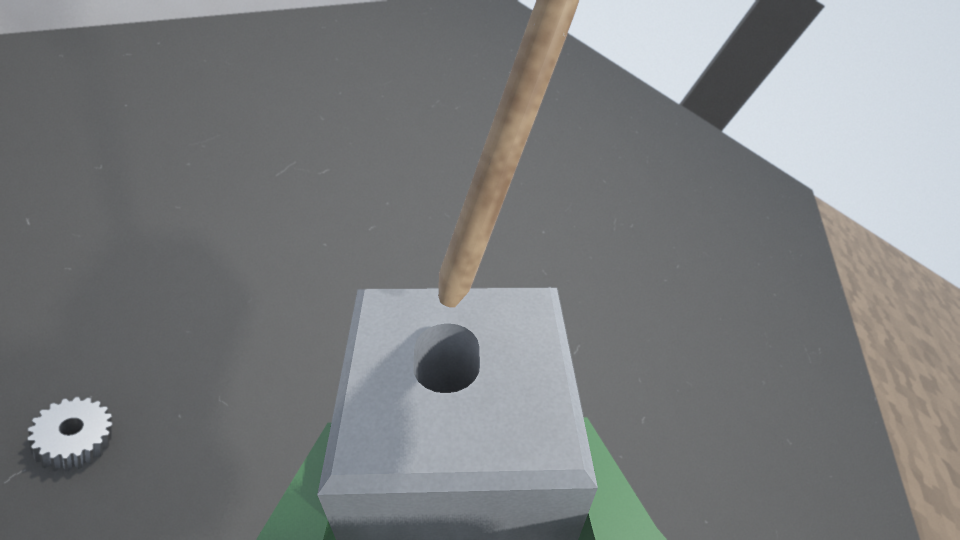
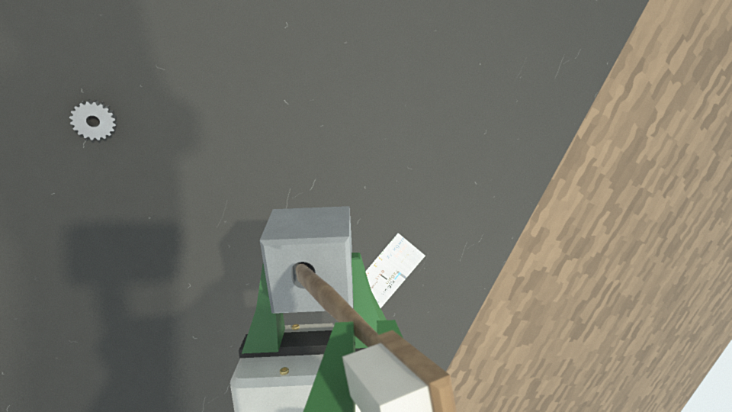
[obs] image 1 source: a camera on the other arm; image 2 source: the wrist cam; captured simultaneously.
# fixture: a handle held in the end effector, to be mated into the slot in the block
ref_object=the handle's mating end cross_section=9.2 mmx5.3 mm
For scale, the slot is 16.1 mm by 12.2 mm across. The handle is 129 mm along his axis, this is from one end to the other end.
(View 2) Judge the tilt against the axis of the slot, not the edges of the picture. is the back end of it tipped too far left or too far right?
right

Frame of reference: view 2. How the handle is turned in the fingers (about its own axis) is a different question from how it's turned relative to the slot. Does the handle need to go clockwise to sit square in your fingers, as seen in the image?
Yes

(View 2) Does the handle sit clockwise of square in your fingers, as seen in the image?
No

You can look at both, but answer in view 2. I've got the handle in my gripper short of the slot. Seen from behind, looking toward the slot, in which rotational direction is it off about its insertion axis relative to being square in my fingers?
Counter-clockwise

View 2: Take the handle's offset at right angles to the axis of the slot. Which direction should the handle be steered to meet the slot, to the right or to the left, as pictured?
It should be steered to the right.

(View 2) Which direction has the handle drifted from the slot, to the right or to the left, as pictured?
It has drifted to the left.

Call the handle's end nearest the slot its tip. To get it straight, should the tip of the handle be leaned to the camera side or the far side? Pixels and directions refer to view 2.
Lean it 27° to the camera side.

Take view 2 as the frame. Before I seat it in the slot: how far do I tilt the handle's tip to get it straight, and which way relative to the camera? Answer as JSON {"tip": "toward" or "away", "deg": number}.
{"tip": "toward", "deg": 27}

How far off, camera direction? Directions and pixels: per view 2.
6.9 mm too close to the camera.

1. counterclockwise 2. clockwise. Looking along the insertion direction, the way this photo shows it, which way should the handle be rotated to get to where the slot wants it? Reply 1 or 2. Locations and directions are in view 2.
2

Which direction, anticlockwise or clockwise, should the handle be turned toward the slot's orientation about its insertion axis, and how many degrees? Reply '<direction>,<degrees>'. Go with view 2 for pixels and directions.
clockwise,5

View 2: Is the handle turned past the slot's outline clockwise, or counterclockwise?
counterclockwise
